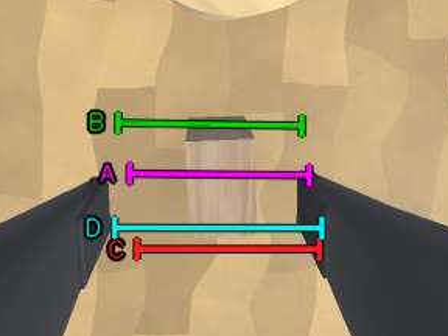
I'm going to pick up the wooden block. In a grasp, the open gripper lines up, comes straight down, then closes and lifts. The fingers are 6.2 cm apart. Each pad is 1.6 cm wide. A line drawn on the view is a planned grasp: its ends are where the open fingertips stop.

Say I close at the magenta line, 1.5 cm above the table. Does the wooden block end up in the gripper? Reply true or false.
true
